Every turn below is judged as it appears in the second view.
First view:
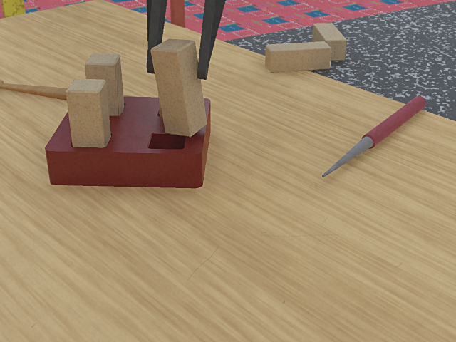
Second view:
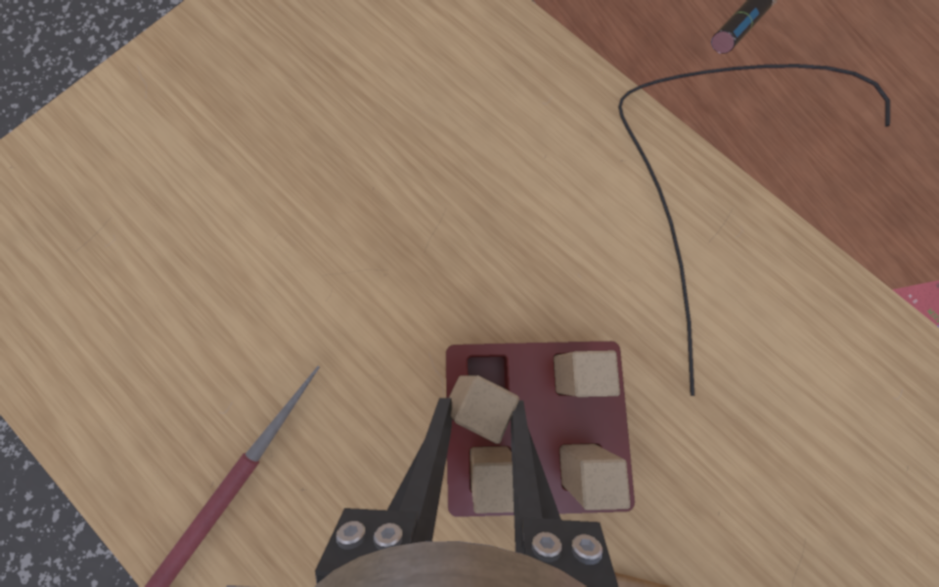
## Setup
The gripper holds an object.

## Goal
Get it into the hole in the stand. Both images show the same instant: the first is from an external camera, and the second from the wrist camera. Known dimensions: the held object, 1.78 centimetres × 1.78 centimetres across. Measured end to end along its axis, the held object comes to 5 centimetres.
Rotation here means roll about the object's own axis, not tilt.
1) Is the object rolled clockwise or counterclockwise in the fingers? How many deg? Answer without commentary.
clockwise, 25 deg
